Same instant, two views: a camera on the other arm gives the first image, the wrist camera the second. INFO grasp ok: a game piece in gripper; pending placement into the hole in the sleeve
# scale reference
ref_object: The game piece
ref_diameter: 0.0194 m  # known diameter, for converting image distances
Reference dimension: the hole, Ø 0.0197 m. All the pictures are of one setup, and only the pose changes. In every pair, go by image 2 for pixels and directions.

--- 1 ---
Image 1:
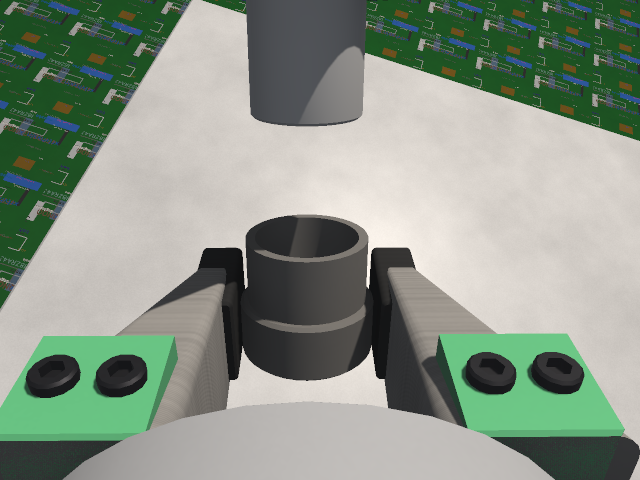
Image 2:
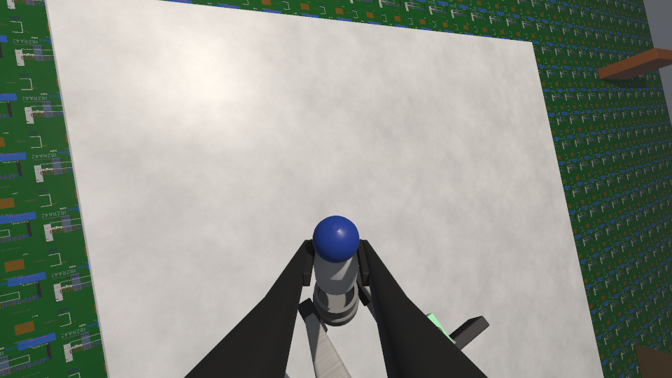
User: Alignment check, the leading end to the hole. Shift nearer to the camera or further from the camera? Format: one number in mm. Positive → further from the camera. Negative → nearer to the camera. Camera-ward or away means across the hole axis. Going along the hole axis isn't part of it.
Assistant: 0.0

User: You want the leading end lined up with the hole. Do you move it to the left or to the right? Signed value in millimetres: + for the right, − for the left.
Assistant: 0.0

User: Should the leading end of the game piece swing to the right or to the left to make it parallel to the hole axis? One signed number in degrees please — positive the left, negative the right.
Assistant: 0
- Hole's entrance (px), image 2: (336, 290)
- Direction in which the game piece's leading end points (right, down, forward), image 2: [0.00, 0.59, 0.81]
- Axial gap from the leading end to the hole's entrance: 22.8 mm

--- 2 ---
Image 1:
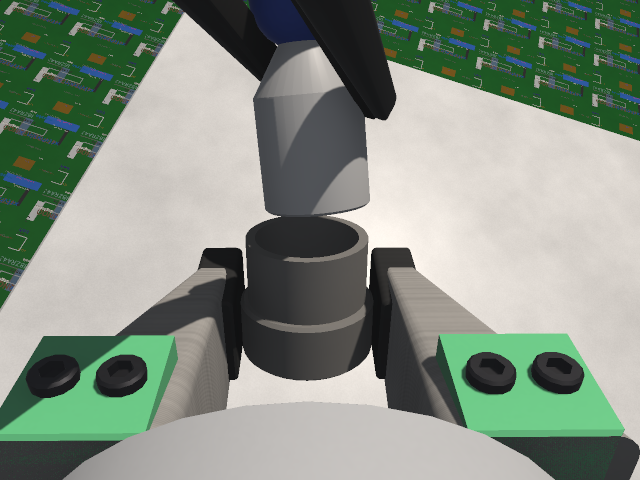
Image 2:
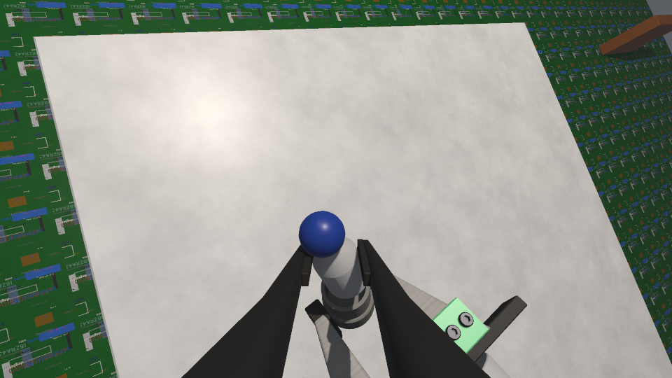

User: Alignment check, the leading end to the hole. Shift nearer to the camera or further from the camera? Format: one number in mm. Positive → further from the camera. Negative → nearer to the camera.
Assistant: -0.7

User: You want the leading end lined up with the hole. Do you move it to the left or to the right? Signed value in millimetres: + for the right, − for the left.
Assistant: -1.9

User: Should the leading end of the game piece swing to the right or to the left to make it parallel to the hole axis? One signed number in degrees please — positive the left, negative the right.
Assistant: 8
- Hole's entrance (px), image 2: (345, 286)
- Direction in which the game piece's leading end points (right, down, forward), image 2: [0.29, 0.66, 0.69]
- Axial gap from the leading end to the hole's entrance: 6.0 mm

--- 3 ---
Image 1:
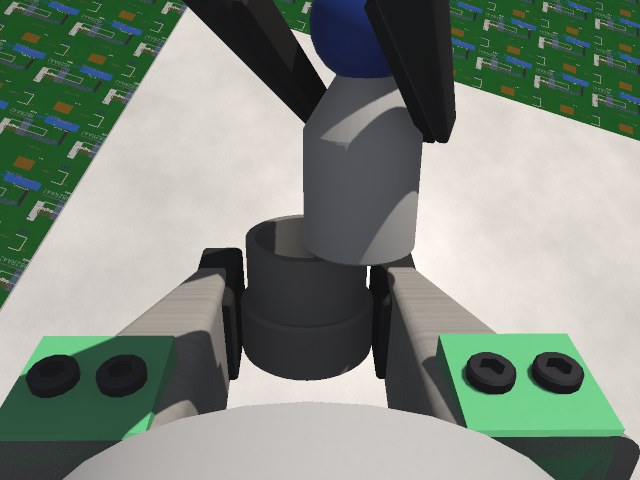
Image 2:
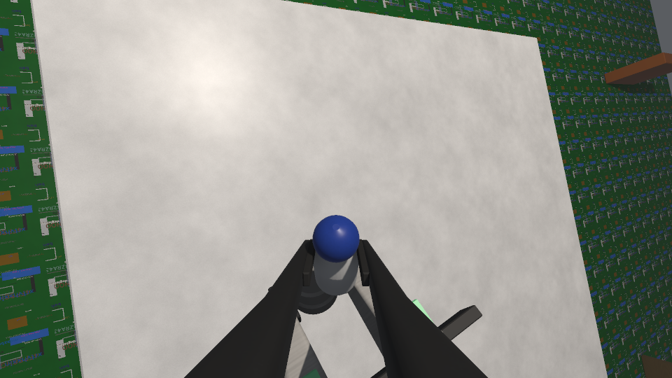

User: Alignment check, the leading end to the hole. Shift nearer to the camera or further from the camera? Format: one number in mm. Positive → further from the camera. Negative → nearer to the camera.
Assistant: 3.2

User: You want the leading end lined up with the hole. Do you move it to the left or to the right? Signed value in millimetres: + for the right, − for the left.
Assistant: -11.6

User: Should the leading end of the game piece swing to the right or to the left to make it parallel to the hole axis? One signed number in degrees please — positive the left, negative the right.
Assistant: 0
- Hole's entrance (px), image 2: (311, 272)
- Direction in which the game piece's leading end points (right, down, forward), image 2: [0.00, 0.60, 0.80]
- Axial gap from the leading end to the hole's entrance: 1.8 mm

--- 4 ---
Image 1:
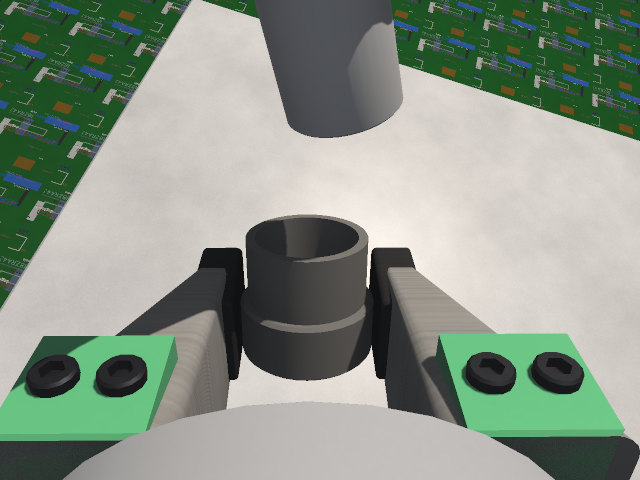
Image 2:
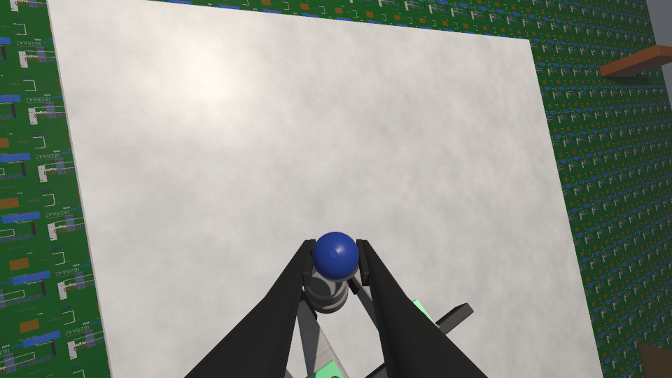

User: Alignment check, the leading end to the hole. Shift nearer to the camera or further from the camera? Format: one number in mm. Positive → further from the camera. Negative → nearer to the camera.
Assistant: 0.8

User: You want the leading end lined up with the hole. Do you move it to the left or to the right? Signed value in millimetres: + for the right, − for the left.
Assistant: -7.7

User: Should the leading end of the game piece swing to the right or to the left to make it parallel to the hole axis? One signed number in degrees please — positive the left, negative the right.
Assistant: 4
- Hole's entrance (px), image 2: (325, 277)
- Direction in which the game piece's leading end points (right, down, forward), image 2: [0.05, 0.28, 0.96]
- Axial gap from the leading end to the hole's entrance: 24.7 mm

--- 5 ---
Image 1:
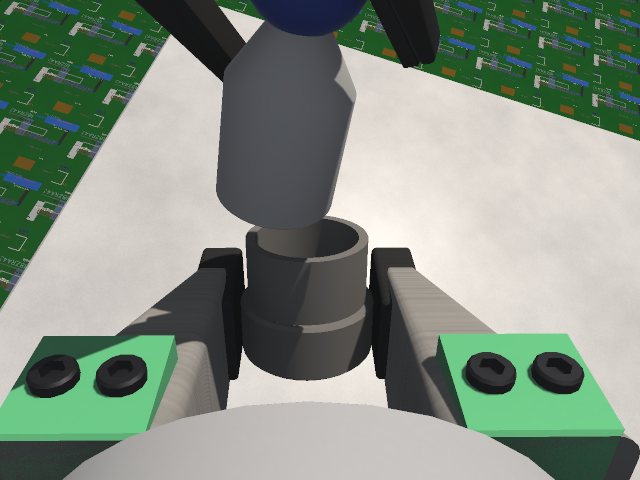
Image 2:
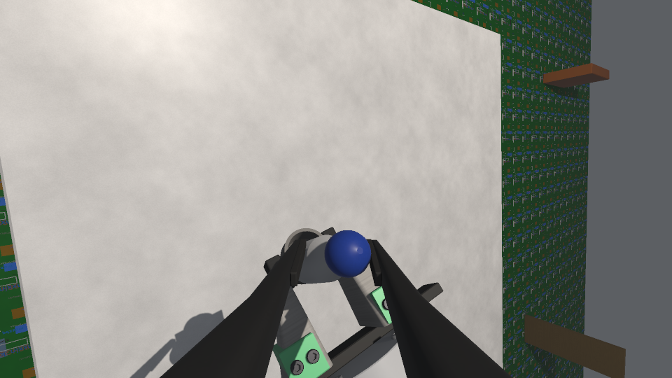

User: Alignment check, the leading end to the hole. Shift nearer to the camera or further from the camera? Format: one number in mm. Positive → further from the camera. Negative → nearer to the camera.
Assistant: 9.7

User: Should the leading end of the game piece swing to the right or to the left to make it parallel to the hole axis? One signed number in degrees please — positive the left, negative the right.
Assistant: -19
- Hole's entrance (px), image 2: (307, 248)
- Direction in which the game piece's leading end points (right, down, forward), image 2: [-0.47, 0.29, 0.83]
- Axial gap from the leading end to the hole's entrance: 11.2 mm
